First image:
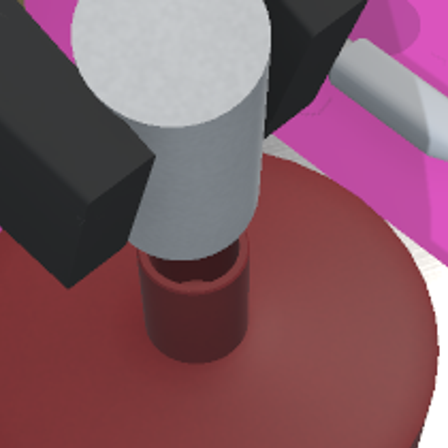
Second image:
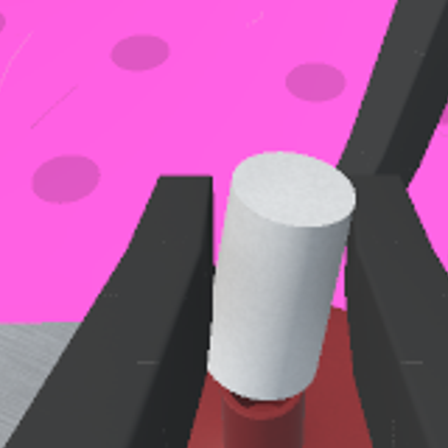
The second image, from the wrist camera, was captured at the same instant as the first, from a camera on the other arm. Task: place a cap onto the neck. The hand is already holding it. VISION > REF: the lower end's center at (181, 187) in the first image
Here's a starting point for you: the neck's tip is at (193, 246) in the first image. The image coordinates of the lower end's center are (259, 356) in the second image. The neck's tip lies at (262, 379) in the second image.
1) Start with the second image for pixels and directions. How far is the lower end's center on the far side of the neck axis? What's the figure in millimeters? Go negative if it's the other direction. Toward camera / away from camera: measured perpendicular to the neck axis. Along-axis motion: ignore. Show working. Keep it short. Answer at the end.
The second image: lower end at (259, 356), neck at (262, 379)
The first image: lower end at (181, 187), neck at (193, 246)
Let g be the gap along the axis, d the offset away from the second image's camera, and s the offset to the right in the second image
s ≈ -0.4 mm
In the second image it looks 3.1 mm out along the axis: 0.57 g + 0.82 d = 3.1
In the first image it looks 6.3 mm out along the axis: 0.6 g - 0.59 d - 0.55 s = 6.3
Solving: g = 8.2 mm, d = -1.9 mm
Answer: -1.9
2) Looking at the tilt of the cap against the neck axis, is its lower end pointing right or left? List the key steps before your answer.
Lower end at (259, 356)
30 mm back along its center line: (293, 187)
If it were straight, that would be at (257, 214)
The difference has a component of 37.9 px right
At about 7.5 px/mm, that's 37.9 / 7.5 = 5.1 mm
Its top leans asin(5.1 / 30) = 10° that way, so its lower end points left
Answer: left
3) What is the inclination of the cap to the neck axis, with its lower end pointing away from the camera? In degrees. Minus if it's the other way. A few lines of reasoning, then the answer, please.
If it were straight, the cap would be seen about 36° from end-on
It's seen about 47° from end-on
Its top leans 47 - 36 = 11° farther from the camera, so its lower end points closer to the camera
Answer: -11
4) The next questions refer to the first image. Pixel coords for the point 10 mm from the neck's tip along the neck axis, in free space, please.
(190, 189)
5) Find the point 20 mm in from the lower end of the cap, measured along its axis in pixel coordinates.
(175, 94)
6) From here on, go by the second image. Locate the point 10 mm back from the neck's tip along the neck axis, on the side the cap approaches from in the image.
(262, 338)
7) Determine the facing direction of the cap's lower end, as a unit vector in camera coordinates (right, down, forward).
[-0.16, 0.91, 0.39]
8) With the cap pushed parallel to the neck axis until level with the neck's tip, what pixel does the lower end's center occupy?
(260, 390)
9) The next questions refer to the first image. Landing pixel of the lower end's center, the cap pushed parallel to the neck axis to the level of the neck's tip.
(183, 234)
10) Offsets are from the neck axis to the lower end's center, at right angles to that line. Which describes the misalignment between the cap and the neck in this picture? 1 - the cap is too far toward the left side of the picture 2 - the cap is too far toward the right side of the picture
1
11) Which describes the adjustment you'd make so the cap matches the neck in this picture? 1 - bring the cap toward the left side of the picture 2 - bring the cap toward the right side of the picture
2
